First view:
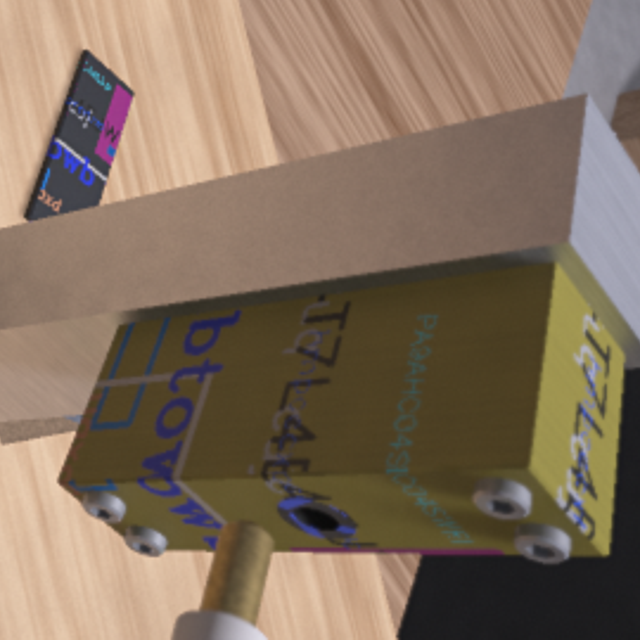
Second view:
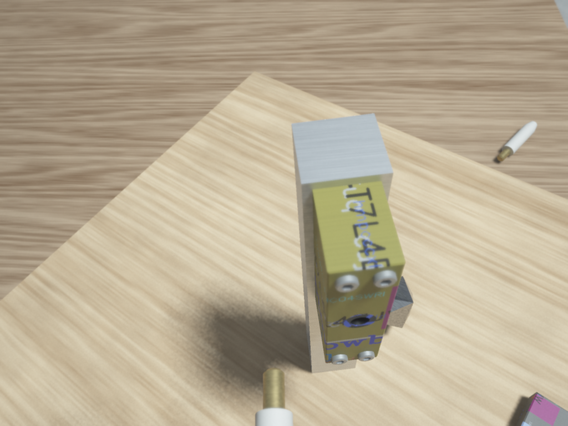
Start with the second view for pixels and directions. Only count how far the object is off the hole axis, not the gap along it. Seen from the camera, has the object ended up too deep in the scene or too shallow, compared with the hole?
Too shallow
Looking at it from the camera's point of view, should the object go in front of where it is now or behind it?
behind
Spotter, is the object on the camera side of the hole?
Yes
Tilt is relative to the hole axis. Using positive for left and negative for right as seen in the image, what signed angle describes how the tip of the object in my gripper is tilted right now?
-4°
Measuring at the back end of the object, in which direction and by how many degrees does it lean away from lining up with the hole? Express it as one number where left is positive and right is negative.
+4°
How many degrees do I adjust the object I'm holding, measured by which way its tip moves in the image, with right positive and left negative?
-4°
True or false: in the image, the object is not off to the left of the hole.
False
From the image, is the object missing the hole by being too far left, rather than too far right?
Yes
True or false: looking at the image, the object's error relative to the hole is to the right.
False
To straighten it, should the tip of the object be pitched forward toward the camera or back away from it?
The tip should be pitched forward toward the camera.
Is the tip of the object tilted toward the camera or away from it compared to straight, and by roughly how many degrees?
Away from the camera, 6°
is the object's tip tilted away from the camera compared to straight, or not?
yes
